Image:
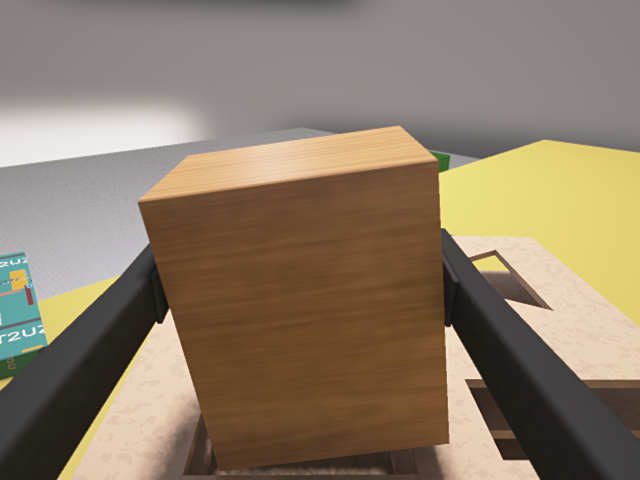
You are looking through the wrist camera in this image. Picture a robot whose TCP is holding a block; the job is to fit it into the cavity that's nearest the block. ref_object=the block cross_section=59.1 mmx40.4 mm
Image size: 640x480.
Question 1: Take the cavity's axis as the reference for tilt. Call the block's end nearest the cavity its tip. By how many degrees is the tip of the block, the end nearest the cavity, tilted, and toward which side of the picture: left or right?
9.4° to the right

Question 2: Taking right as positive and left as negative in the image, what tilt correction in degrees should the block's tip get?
-9.4°
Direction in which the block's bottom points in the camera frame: [0.14, 0.91, 0.38]
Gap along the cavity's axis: 5.1 mm

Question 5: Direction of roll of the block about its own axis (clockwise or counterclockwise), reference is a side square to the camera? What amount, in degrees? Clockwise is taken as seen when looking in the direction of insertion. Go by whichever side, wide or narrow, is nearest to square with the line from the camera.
Clockwise, 4.3°
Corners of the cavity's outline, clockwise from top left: [213, 370], [391, 370], [418, 474], [182, 475]
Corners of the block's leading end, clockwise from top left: [241, 370], [415, 348], [449, 444], [219, 472]
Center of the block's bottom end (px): [330, 402]
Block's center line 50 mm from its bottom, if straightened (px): [337, 246]
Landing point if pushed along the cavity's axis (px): [329, 415]
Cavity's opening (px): [302, 415]
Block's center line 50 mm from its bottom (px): [305, 249]

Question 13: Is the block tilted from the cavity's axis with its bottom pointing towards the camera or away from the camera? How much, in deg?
Away, 0.7°

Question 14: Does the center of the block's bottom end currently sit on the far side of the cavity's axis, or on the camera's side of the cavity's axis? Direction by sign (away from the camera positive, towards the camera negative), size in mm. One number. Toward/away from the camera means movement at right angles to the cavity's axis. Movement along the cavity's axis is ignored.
+0.1
